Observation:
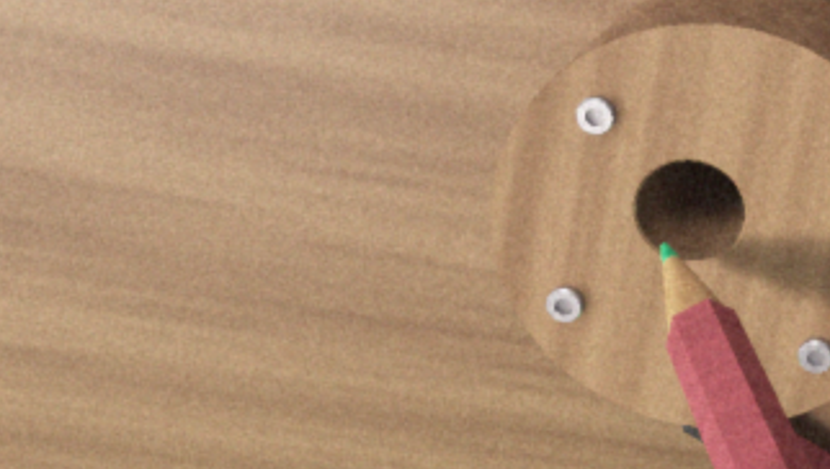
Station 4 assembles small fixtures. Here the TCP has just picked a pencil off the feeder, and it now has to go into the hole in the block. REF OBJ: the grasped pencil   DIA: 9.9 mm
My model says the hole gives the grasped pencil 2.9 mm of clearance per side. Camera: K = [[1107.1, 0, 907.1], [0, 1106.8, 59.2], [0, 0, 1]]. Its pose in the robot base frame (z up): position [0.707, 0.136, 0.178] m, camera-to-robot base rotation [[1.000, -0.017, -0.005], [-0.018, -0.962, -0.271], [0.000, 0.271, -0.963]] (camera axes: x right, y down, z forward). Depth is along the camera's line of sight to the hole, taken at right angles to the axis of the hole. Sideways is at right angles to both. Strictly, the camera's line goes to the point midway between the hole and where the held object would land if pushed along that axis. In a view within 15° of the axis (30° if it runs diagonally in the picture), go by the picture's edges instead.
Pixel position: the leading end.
(664, 245)
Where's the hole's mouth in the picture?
(690, 212)
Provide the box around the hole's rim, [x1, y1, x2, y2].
[635, 161, 744, 261]
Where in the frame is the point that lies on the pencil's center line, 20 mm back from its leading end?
(705, 337)
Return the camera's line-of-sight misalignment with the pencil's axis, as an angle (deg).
40.8
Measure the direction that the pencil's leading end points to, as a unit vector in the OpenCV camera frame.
[-0.43, -0.47, 0.77]
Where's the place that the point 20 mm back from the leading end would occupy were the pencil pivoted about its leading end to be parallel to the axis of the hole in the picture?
(630, 314)
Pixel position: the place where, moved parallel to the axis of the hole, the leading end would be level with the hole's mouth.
(666, 241)
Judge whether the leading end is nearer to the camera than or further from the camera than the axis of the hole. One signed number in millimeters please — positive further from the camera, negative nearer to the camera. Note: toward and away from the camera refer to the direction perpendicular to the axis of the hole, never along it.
5.8
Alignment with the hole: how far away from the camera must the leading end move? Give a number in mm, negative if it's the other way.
-5.8
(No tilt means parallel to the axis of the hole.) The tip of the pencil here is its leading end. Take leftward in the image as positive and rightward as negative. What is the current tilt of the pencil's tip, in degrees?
29.8°
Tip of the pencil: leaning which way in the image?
Left
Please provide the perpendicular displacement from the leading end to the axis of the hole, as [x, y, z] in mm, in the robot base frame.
[3.8, 4.5, 0.0]
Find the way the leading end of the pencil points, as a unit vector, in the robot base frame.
[-0.43, 0.25, -0.87]
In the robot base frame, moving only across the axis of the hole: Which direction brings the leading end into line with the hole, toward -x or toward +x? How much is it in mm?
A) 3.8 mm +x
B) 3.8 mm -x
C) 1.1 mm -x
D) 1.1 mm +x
A
